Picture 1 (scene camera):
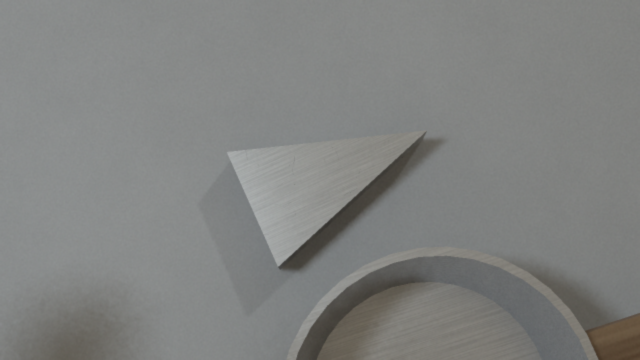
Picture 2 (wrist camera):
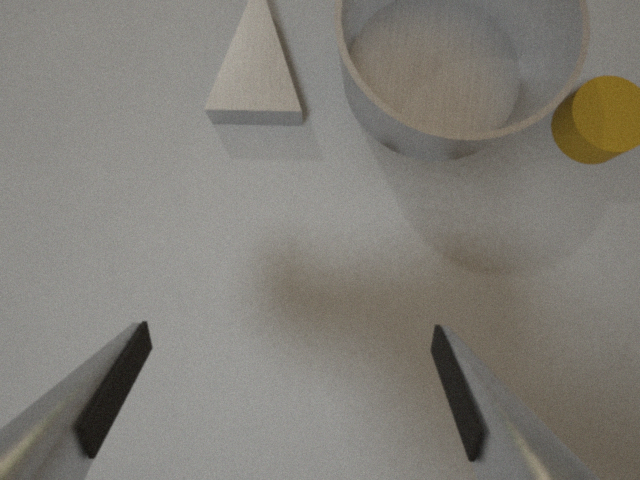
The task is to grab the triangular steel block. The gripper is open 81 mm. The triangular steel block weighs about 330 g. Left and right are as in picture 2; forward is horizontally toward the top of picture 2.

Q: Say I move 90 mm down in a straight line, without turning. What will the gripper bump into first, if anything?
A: Nothing
